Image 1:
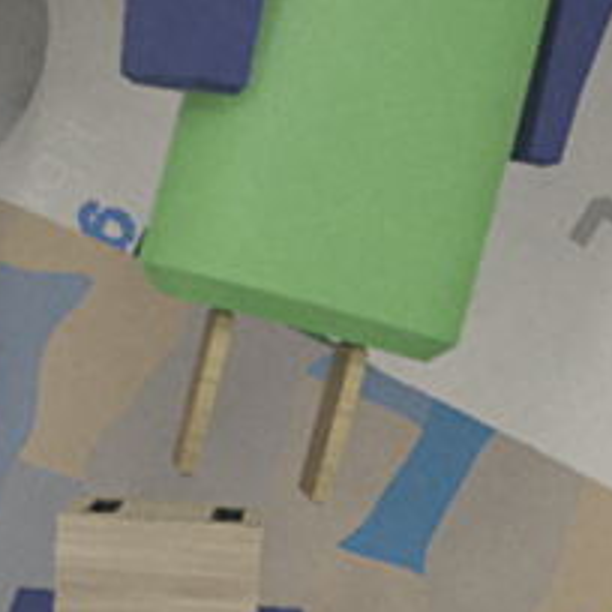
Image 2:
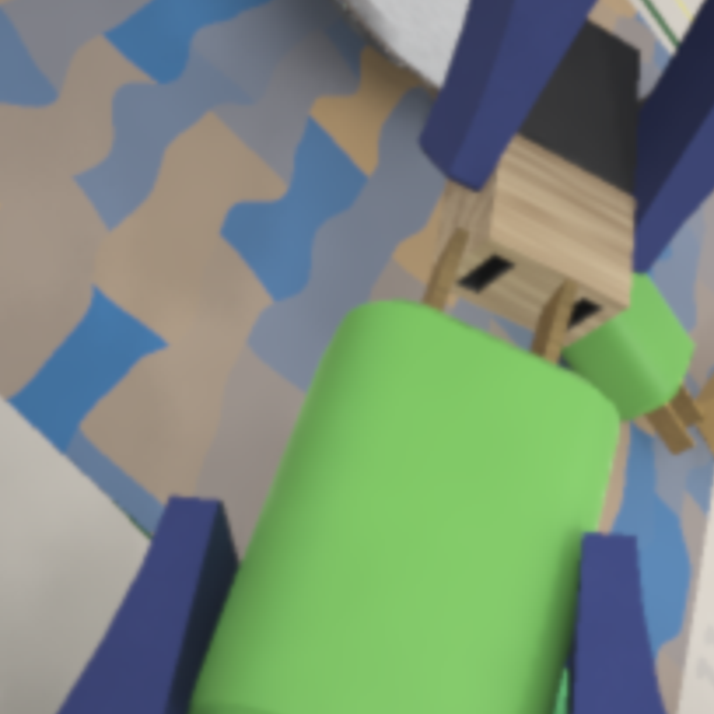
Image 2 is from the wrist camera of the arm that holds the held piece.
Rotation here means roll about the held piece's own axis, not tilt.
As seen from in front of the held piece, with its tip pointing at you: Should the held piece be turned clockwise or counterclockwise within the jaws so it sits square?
Clockwise
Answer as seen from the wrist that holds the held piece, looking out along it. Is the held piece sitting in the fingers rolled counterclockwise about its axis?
No
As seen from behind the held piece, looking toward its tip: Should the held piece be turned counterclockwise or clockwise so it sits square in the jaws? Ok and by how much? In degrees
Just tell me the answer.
Counterclockwise, 22 deg
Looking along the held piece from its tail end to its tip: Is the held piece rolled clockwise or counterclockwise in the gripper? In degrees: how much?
Clockwise, 22 deg
